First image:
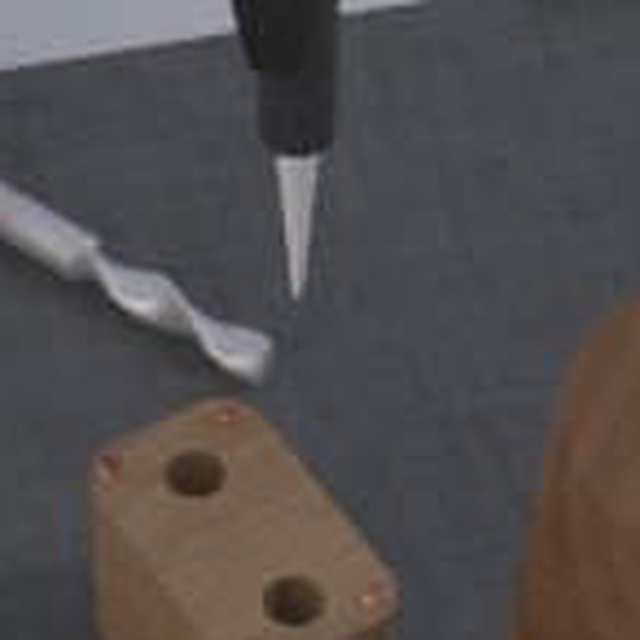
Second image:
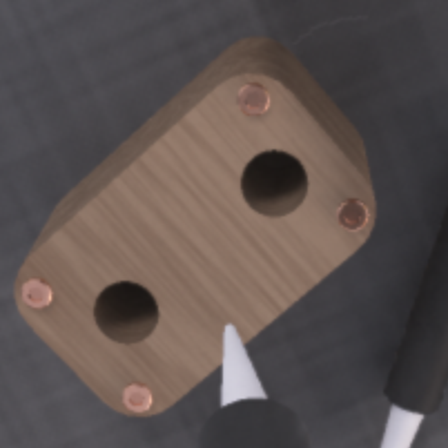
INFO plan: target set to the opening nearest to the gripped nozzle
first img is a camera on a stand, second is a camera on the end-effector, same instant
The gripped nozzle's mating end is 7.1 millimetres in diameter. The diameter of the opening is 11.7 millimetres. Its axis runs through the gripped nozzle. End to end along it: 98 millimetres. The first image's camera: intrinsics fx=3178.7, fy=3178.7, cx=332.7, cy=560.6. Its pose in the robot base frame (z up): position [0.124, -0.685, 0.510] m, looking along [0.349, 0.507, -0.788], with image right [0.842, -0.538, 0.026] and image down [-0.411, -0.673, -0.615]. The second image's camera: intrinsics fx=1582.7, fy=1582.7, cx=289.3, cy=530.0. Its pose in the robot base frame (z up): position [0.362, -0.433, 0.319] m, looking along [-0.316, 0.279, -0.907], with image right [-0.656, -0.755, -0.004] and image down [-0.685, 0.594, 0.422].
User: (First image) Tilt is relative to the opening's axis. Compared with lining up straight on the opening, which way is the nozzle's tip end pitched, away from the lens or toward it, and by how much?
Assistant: Away from the lens, 5°
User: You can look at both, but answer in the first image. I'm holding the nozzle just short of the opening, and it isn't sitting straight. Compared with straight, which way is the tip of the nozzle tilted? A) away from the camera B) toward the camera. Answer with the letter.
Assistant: A
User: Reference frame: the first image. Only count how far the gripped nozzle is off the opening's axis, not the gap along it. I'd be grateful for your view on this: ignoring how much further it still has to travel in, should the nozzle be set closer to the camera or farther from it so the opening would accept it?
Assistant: closer
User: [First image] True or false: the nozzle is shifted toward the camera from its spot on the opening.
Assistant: False
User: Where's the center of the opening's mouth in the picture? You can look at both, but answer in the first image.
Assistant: (294, 600)
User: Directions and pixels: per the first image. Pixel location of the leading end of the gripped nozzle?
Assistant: (297, 292)
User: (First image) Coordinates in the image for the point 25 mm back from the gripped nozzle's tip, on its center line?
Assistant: (297, 197)
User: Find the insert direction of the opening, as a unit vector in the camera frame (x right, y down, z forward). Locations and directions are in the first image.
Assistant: [-0.03, 0.61, 0.79]
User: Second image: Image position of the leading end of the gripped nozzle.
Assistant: (230, 329)
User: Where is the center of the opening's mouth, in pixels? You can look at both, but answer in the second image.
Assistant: (274, 183)
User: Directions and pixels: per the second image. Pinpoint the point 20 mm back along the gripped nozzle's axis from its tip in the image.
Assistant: (240, 382)
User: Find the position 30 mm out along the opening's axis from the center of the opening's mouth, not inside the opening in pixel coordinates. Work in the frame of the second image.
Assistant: (272, 226)
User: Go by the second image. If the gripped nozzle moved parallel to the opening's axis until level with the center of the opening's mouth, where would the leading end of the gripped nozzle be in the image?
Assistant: (247, 192)
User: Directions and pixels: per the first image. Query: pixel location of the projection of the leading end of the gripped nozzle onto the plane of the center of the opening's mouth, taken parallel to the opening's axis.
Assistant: (290, 579)
